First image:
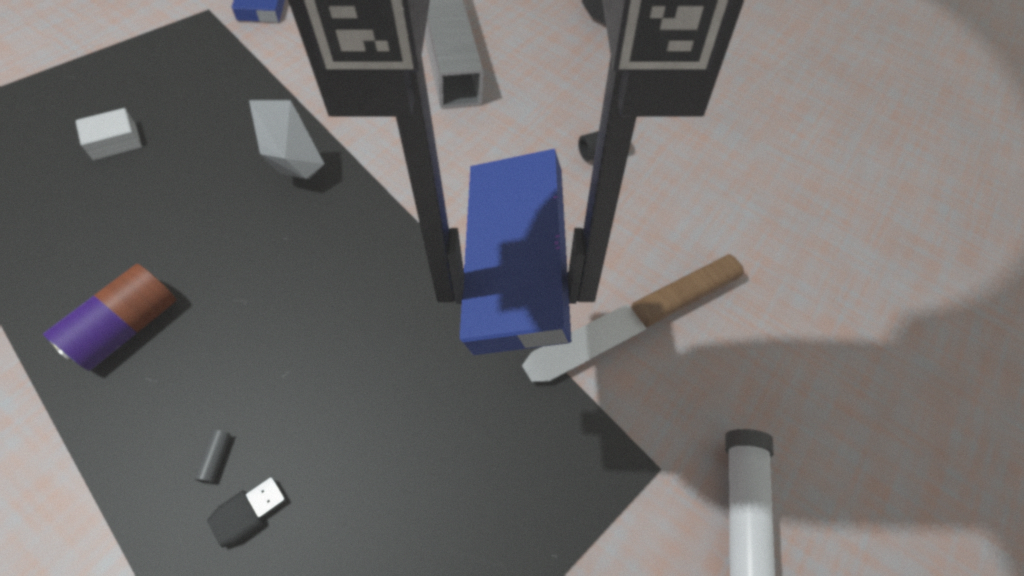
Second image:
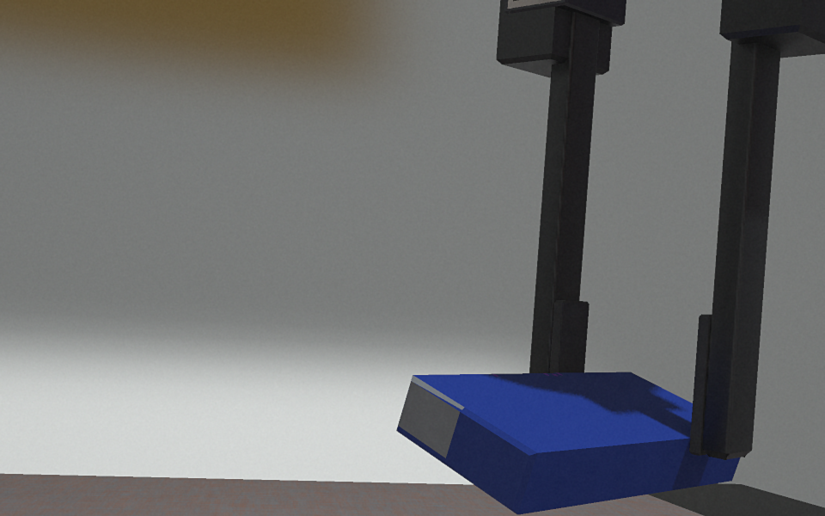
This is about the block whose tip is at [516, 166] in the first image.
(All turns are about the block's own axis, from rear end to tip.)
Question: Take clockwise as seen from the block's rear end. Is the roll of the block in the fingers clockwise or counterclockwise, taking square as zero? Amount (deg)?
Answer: Counterclockwise, 16°
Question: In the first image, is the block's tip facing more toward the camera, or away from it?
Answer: Away
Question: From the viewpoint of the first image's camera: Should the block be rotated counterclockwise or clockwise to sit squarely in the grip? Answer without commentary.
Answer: Clockwise
